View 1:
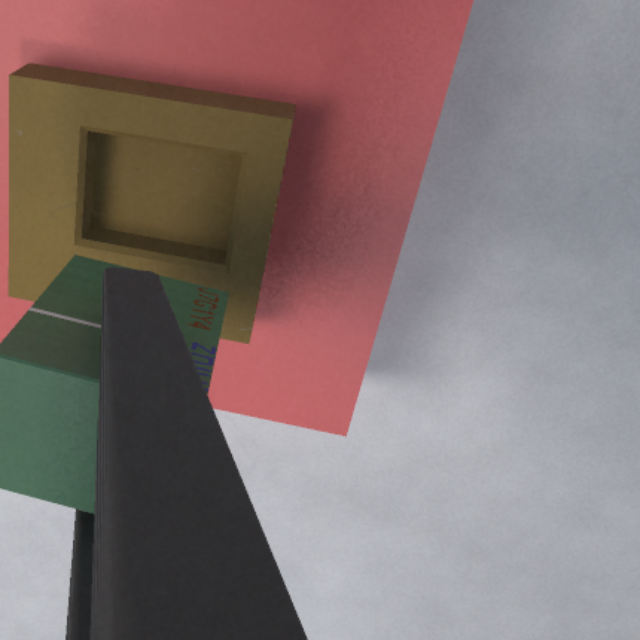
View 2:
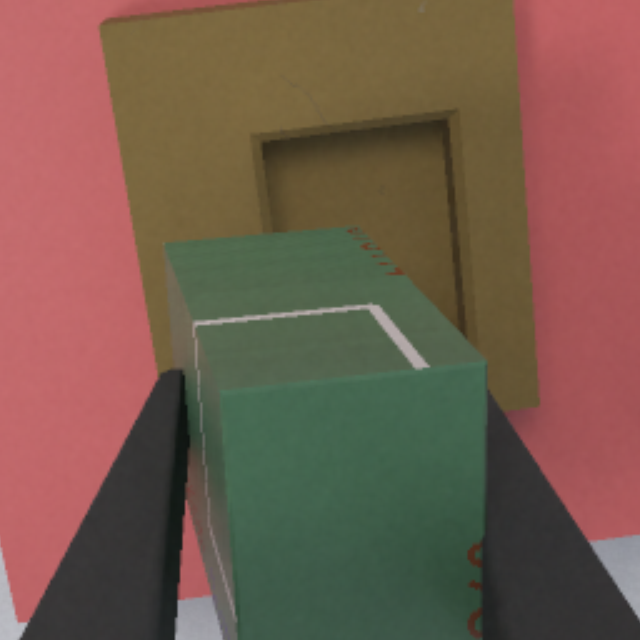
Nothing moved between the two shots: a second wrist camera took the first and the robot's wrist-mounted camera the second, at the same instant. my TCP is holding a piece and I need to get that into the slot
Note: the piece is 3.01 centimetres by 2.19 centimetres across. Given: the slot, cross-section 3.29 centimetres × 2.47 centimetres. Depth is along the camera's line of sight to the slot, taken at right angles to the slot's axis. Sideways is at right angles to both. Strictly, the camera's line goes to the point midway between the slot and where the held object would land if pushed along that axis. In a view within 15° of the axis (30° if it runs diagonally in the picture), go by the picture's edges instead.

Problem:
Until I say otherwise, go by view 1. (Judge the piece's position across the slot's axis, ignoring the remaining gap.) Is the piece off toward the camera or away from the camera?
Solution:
away from the camera

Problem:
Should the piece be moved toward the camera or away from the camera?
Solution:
toward the camera

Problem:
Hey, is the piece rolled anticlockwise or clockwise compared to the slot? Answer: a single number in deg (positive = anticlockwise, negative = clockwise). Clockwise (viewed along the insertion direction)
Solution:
-4

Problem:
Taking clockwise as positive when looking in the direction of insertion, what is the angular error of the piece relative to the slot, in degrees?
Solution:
4°

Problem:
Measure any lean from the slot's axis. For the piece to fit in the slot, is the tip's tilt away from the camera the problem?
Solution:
Yes

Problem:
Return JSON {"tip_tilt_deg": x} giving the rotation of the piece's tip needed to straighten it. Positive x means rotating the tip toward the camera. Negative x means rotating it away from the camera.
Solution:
{"tip_tilt_deg": 8}

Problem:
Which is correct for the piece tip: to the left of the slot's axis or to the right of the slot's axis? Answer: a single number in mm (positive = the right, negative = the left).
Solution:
+8.7
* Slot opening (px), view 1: [156, 201]
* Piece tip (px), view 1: [140, 324]
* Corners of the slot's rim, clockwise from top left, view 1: [85, 132], [241, 158], [223, 267], [79, 240]
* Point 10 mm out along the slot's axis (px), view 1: [146, 219]
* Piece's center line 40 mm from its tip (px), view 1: [95, 424]
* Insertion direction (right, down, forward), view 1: [0.22, -0.50, 0.84]
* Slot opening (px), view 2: [369, 254]
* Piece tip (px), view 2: [268, 360]
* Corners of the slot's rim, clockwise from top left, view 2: [260, 143], [450, 119], [470, 358], [292, 381]
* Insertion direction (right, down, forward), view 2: [-0.10, -0.33, 0.94]
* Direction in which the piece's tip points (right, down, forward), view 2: [-0.23, -0.35, 0.91]
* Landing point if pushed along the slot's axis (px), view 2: [262, 298]
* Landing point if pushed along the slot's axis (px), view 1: [167, 267]

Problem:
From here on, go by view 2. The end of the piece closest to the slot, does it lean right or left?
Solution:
It leans left.

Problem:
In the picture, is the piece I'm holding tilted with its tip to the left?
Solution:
Yes
